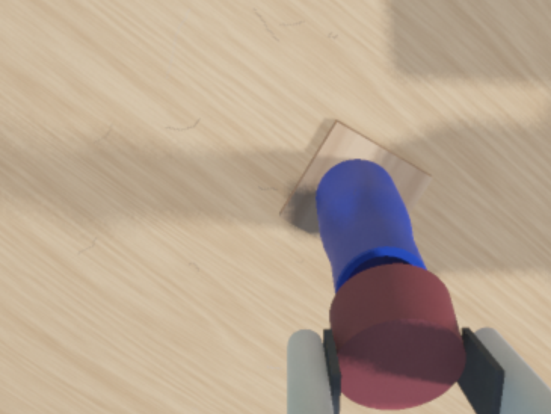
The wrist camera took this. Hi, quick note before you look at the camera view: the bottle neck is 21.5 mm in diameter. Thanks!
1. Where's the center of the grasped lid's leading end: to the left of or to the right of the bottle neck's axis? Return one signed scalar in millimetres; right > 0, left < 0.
0.3
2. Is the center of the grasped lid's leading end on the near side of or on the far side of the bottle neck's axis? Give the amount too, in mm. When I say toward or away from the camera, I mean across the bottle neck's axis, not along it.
near side, 1.0 mm
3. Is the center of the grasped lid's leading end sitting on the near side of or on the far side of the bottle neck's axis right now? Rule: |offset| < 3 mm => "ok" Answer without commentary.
ok
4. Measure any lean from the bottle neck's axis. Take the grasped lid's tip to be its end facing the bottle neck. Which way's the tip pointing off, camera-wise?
Toward the camera.
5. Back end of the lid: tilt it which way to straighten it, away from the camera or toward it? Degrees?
Toward the camera, 13°
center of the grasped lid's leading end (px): (390, 311)
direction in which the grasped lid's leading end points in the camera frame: [0.03, -0.54, 0.84]
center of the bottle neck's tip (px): (383, 292)
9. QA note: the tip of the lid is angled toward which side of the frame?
Right
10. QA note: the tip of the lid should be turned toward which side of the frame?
Left
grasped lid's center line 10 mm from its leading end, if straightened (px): (397, 336)
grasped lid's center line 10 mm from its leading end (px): (396, 345)
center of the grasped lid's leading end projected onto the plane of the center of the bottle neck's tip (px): (383, 287)
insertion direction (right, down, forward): [0.02, -0.34, 0.94]
